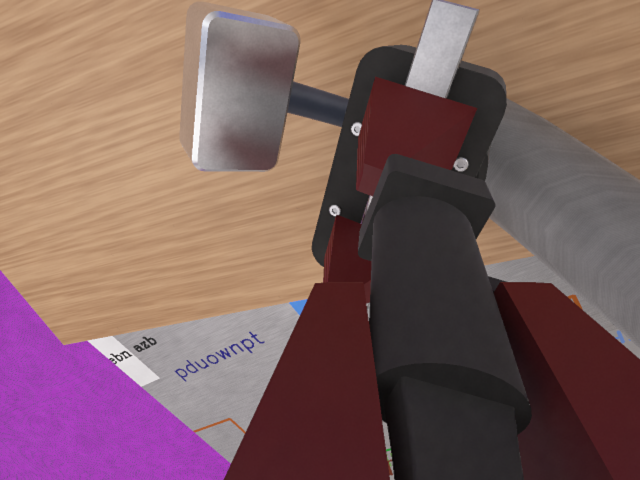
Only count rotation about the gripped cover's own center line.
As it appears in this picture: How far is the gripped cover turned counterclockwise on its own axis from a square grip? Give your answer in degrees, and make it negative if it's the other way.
-15
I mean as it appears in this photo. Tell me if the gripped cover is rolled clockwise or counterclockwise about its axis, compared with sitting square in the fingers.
clockwise
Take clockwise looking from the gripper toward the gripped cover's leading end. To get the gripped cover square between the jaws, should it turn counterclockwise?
yes
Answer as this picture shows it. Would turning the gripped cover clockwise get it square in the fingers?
no
